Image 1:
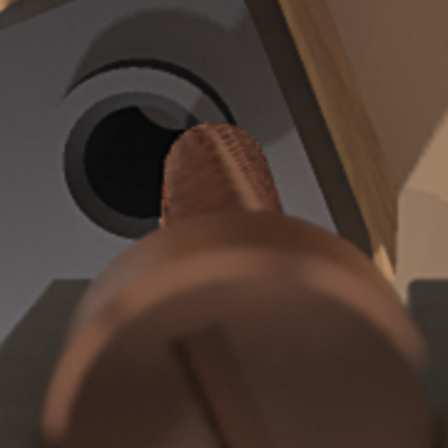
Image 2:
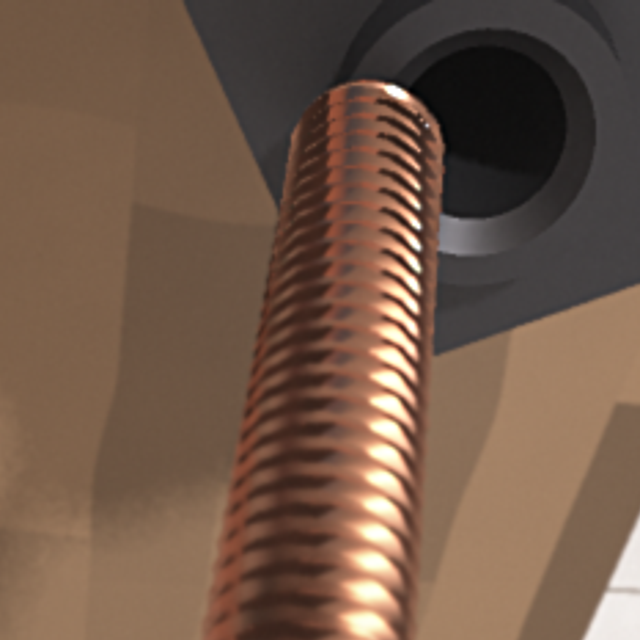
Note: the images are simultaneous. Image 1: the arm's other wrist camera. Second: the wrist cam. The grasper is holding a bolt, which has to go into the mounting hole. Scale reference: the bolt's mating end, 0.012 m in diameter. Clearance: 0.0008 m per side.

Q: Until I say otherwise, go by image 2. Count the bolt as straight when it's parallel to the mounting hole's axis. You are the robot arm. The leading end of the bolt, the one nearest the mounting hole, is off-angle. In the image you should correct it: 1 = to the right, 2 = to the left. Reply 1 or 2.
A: 2

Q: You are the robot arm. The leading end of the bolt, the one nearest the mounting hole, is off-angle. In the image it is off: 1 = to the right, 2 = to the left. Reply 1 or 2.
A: 1

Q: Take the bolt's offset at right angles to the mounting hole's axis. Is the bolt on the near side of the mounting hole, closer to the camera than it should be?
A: Yes

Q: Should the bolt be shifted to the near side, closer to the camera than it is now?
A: No

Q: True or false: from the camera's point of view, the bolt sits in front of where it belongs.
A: True

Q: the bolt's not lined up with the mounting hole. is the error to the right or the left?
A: to the left

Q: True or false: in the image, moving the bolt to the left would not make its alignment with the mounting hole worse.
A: False

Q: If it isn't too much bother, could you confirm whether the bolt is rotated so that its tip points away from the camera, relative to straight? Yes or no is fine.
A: No

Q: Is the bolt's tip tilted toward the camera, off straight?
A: Yes.
